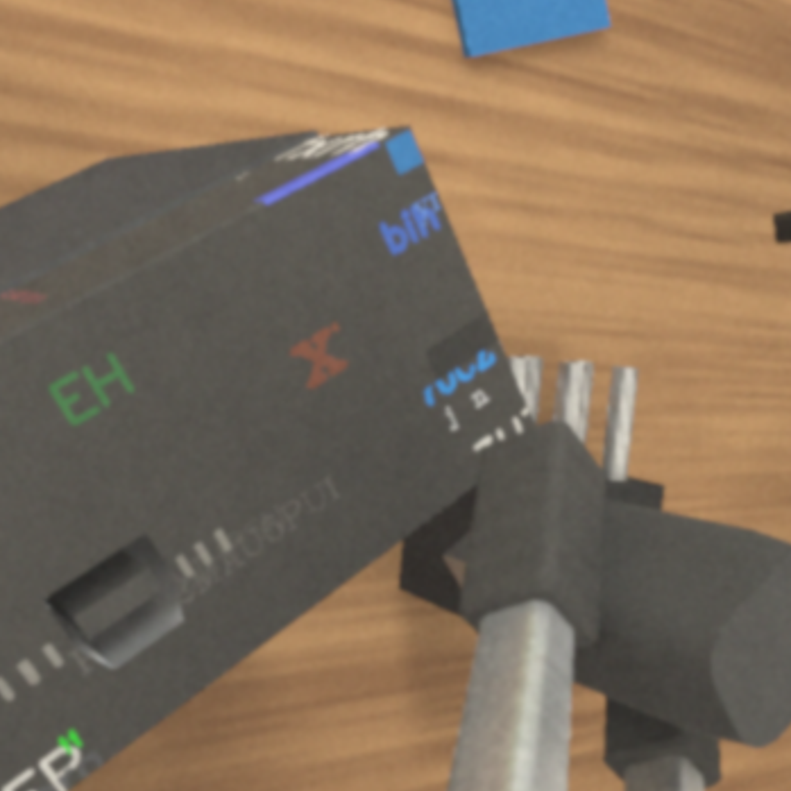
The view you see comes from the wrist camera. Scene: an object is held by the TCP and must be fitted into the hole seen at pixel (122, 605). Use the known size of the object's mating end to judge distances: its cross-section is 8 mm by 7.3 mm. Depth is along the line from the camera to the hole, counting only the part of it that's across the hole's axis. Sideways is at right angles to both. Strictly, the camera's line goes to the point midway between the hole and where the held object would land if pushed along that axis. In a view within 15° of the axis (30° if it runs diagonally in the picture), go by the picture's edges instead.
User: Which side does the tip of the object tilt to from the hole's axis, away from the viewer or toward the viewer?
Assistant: Away
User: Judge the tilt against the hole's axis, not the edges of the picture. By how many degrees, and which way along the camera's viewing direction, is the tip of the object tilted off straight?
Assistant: 2.7° away from the camera
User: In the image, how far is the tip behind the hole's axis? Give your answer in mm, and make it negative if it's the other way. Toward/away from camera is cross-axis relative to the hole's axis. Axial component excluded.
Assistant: +29.2
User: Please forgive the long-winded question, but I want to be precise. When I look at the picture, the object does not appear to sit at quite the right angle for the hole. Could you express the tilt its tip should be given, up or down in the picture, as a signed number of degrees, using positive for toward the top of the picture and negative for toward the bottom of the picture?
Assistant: +1.7°
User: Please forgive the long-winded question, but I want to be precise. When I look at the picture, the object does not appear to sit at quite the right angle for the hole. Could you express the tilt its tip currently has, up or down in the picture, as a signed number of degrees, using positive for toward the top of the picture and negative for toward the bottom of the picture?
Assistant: -1.7°
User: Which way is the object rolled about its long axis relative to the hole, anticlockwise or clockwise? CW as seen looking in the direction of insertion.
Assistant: Anticlockwise
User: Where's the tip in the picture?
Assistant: (489, 557)
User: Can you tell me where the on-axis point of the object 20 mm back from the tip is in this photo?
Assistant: (626, 599)
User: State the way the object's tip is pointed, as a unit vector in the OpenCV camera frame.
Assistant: [-0.64, -0.11, 0.76]
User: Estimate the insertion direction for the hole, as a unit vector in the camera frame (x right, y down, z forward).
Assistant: [-0.65, -0.15, 0.74]
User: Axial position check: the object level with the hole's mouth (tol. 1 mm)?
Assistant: Yes
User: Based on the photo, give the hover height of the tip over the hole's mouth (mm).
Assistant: 0.4 mm
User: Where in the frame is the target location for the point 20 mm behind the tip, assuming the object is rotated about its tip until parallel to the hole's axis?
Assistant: (630, 610)
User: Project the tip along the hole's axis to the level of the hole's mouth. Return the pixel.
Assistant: (486, 557)
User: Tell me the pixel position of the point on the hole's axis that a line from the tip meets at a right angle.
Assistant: (124, 607)
